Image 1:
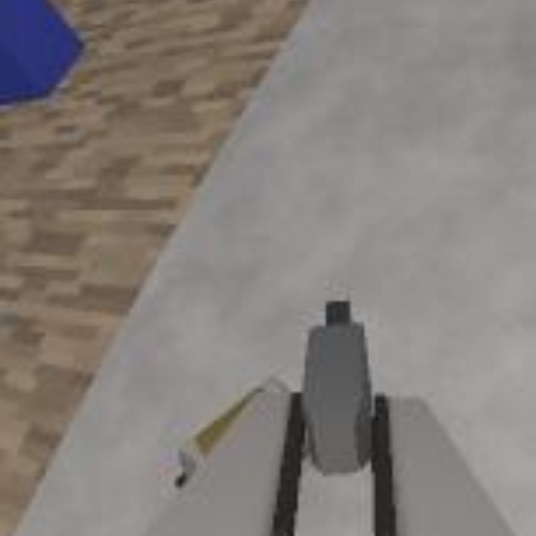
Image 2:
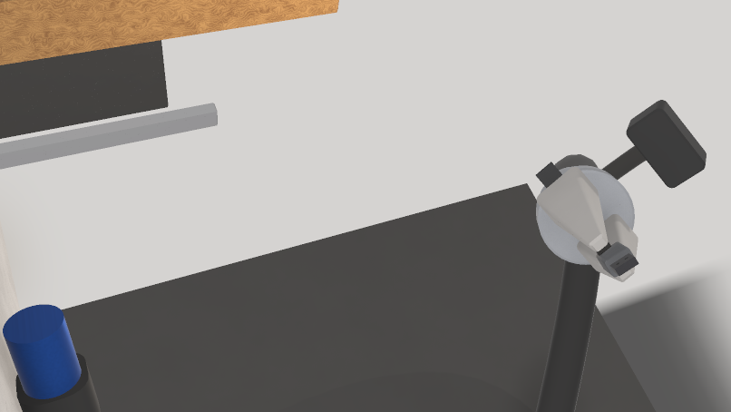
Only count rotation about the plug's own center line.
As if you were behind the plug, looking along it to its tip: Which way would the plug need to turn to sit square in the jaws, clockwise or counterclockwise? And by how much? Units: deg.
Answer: Clockwise, 8°

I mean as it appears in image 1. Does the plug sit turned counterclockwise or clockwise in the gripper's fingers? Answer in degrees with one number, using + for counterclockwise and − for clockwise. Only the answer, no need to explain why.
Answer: 8

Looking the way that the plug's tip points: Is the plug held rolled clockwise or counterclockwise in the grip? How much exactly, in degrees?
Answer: Counterclockwise, 8°
